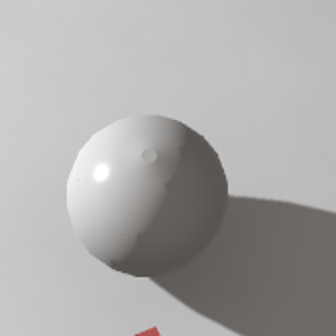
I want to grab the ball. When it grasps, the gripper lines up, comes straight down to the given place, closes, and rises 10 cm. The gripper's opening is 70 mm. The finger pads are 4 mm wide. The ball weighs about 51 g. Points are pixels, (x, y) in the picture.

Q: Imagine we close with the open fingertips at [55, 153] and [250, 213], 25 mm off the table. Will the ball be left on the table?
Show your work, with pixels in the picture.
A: Way in: clear.
The fingers overlap it by 29 mm from their tips.
Width at the pads: 53 mm
Once gripped, the pads press on it head-on.
Weight: about 51 g
Center of mass: [147, 196], 6 mm horizontally from the middle of where it's gripped
The pads can hold that.
Answer: No
